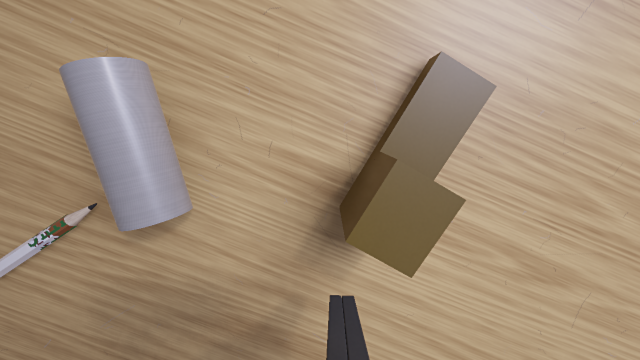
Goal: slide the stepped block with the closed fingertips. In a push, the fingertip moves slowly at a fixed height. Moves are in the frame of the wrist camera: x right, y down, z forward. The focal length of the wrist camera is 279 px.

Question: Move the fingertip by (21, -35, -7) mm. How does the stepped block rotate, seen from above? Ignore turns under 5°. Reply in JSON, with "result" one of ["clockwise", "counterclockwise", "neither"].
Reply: {"result": "neither"}

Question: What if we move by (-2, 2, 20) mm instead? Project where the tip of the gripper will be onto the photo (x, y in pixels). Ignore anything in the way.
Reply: (335, 296)

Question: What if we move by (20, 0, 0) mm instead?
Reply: (381, 308)

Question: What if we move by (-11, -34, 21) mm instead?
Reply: (318, 230)

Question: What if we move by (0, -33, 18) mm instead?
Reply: (338, 234)

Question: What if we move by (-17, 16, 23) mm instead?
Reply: (309, 317)

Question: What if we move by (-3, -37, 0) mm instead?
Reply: (334, 233)
